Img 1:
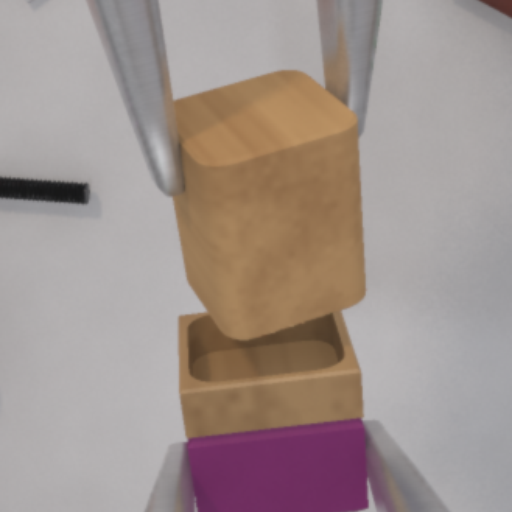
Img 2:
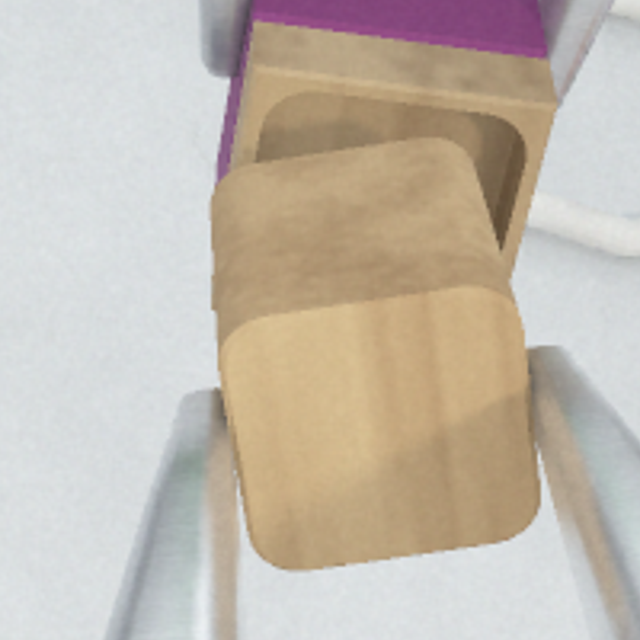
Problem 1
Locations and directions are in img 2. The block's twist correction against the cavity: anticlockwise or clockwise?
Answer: The twist correction is clockwise.
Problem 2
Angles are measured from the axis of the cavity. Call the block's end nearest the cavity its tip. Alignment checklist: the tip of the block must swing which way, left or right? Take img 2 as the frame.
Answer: right
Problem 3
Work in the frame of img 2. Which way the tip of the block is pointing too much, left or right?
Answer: It points too much to the left.
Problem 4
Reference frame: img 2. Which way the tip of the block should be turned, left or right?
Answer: It should be turned to the right.
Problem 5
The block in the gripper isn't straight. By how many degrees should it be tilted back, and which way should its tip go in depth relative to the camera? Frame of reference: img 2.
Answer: 9°, tip toward the camera
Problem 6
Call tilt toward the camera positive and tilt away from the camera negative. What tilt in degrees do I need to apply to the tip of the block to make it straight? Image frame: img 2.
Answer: +9°
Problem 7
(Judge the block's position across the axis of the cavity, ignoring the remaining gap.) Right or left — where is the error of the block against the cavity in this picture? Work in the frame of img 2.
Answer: Left
